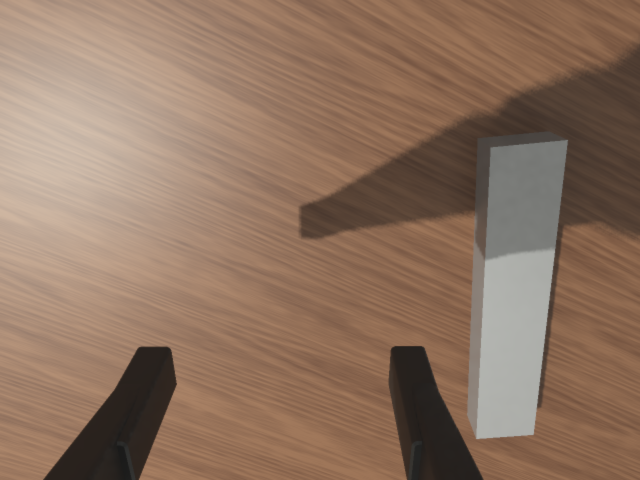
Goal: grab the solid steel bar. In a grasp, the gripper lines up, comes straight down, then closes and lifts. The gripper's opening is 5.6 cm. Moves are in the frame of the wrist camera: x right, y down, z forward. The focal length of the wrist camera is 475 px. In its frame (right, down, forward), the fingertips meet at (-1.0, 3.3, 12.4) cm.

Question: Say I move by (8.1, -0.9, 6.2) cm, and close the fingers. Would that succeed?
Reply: Yes.

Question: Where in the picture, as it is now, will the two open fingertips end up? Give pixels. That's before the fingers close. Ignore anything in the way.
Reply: (430, 300) and (573, 300)
